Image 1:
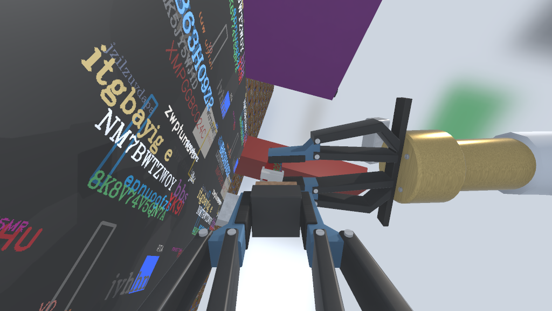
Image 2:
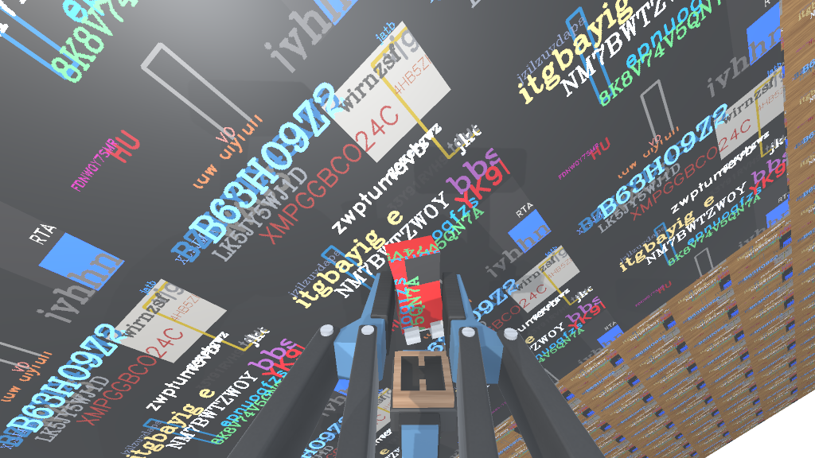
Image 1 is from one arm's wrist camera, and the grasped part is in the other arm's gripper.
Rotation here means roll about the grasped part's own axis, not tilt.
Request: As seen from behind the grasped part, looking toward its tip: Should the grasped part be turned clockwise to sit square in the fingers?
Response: yes

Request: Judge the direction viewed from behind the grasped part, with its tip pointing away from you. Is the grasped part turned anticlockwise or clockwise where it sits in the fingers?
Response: anticlockwise

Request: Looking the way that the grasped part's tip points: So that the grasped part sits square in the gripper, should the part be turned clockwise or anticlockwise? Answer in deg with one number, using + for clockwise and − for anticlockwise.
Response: 13

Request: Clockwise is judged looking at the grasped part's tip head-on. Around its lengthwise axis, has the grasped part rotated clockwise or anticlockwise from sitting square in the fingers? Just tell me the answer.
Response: clockwise
